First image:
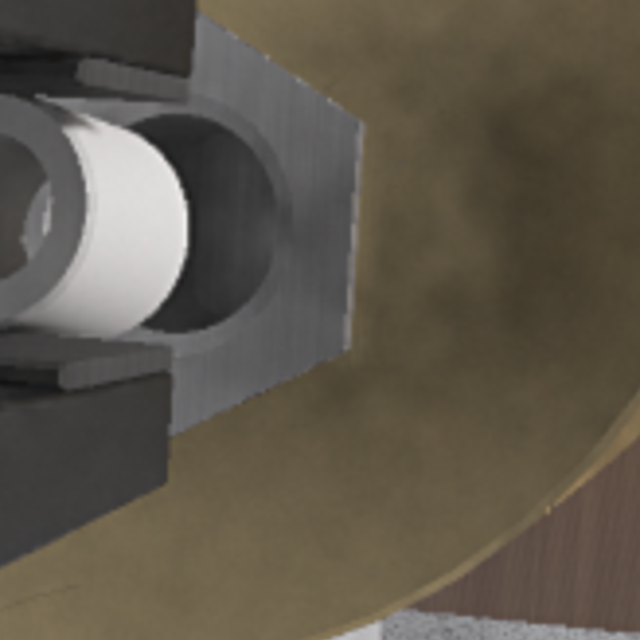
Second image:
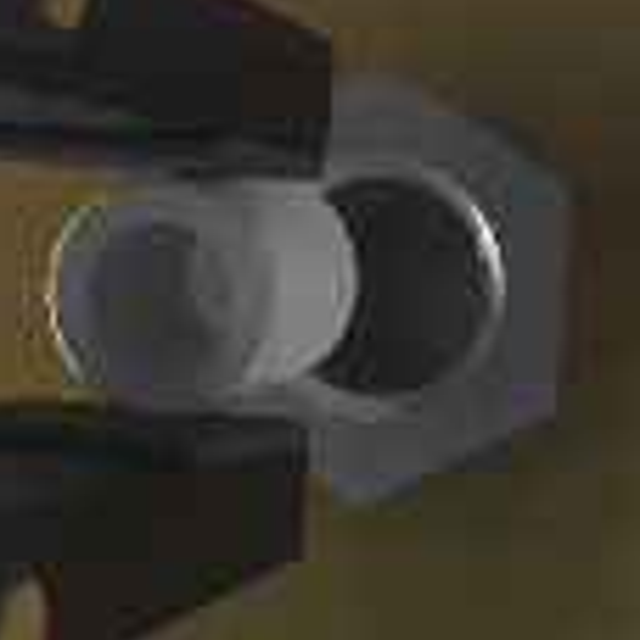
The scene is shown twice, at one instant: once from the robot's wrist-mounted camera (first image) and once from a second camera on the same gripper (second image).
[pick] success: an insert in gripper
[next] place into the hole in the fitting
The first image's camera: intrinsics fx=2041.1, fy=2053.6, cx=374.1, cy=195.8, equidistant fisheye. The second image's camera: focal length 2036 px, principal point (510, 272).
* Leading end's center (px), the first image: (86, 231)
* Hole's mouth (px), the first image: (166, 223)
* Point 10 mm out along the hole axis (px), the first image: (126, 223)
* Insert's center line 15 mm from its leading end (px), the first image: (6, 212)
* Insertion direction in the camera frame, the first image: [0.25, 0.02, 0.97]
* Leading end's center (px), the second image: (251, 276)
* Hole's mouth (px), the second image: (371, 287)
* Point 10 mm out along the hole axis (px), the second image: (339, 286)
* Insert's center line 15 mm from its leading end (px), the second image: (181, 293)
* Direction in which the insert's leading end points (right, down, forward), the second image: [0.21, -0.08, 0.98]
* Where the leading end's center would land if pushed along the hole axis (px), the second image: (343, 279)
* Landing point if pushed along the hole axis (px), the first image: (193, 231)

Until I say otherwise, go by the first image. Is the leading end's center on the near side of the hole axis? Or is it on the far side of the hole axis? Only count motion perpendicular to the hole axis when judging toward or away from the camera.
Near side

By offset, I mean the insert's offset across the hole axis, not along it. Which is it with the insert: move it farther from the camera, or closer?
Move it farther from the camera, 2.6 mm.

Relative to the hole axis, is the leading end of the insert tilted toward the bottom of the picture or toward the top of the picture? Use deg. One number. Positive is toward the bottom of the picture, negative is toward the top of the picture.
+5

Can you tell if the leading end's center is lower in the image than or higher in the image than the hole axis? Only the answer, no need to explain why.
Lower

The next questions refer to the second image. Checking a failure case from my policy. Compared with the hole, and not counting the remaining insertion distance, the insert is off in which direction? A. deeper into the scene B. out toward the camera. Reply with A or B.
A

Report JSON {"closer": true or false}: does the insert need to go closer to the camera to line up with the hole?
{"closer": true}

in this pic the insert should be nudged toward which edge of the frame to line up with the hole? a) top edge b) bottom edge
b

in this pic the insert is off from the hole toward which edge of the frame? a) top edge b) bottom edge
a

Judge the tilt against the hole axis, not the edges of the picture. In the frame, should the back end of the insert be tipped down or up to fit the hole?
up

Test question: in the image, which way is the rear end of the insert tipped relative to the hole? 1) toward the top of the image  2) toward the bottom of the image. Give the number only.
2
